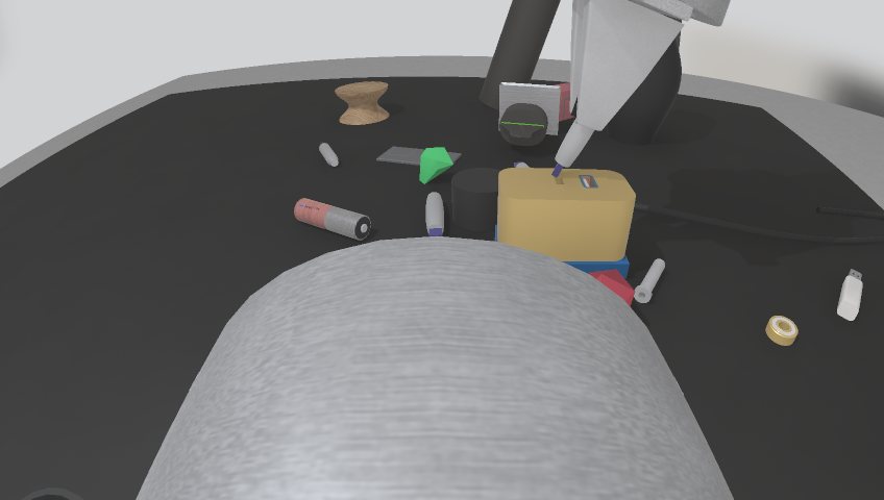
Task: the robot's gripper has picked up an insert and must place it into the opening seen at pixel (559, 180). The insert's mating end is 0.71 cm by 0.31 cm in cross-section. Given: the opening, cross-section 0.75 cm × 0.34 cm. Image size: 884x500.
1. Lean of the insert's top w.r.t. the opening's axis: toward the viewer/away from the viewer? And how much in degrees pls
2 degrees toward

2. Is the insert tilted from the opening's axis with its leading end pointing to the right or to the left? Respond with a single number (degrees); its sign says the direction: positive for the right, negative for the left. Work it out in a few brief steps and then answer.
Leading end at (555, 173)
20 mm back along its center line: (575, 140)
If it were straight, that would be at (558, 135)
The difference has a component of 17.6 px to the right
At about 2.12 px/mm, that's 17.6 / 2.12 = 8.3 mm
Its top leans asin(8.3 / 20) = 25° that way, so its leading end points to the left
Answer: -25

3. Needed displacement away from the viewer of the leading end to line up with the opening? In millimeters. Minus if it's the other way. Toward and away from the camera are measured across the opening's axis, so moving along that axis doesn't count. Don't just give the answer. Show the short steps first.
Leading end at (555, 173), opening at (559, 180)
Gap along the axis ≈ 0.8 mm
Pushed straight in, it lands at (555, 175)
Its miss has a component of 5.0 px away from the viewer
Scale that way ≈ 0.83 px/mm
Offset = 5.0 / 0.83 = 6.0 mm
Answer: -6.0

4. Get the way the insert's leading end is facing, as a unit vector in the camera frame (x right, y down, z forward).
[-0.37, 0.70, 0.62]

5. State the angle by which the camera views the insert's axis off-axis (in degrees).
67
